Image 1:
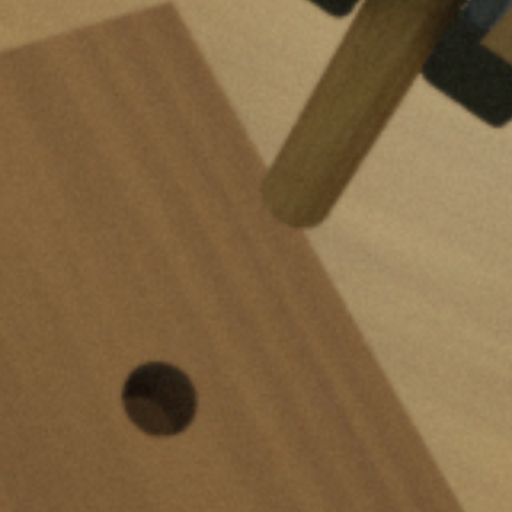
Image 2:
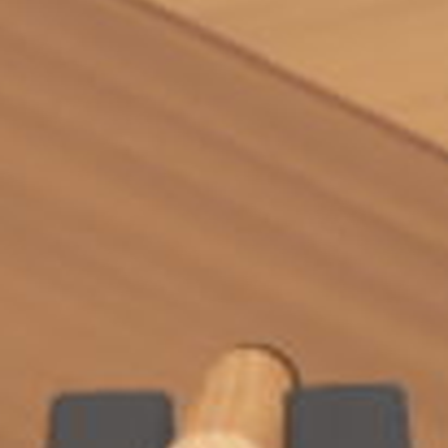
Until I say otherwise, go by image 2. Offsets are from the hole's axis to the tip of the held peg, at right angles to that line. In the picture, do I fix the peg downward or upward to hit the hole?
Fix it downward in the picture.
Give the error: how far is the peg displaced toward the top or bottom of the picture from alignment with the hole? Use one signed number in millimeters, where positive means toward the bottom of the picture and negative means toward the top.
-7.8 mm
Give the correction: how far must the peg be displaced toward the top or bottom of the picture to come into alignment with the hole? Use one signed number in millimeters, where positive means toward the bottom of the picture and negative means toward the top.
+7.8 mm
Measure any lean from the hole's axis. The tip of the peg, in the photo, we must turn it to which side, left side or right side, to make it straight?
left
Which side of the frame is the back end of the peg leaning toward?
Left
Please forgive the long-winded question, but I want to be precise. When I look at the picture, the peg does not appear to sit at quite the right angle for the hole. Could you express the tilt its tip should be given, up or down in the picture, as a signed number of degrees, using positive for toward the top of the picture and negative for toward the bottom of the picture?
+4°
